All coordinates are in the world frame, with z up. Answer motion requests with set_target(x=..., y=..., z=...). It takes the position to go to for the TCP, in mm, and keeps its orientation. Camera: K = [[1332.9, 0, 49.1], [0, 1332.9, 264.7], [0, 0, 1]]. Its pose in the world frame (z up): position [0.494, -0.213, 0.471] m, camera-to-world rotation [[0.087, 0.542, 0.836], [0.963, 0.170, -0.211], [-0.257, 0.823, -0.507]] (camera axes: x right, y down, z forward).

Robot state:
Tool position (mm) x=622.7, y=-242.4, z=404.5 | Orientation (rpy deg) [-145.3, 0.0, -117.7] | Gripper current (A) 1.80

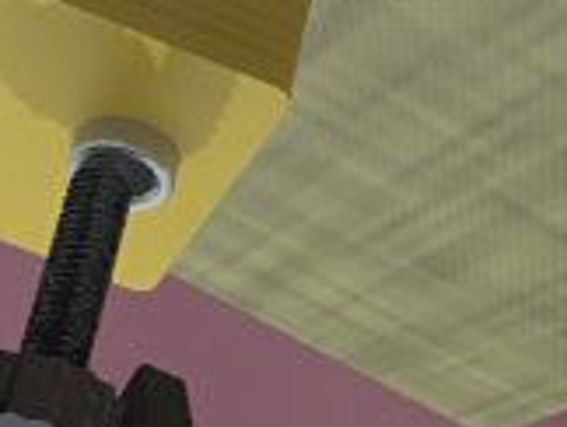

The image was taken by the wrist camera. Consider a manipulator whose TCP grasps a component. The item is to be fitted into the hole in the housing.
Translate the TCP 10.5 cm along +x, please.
set_target(x=727.7, y=-242.4, z=404.5)
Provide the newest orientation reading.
[-145.3, 0.0, -117.7]
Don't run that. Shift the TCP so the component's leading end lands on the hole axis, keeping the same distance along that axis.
set_target(x=623.6, y=-240.9, z=404.5)
